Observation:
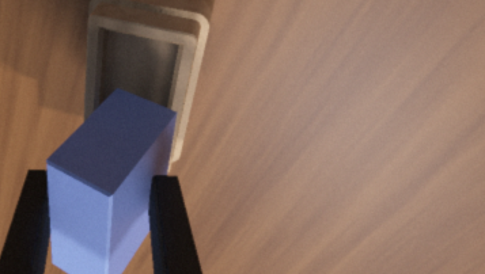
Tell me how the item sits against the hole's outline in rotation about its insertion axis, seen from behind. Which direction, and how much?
Counterclockwise, 2 degrees
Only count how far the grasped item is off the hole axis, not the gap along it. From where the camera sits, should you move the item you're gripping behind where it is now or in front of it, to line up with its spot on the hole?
In front
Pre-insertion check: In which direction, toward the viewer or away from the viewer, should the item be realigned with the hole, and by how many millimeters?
Toward the viewer, 14.9 mm
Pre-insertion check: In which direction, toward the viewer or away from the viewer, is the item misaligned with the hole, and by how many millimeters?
Away from the viewer, 14.9 mm
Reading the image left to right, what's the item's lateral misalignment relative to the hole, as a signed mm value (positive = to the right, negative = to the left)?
+7.2 mm
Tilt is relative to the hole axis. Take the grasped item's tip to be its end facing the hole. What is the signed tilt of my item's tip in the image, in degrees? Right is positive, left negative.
16°
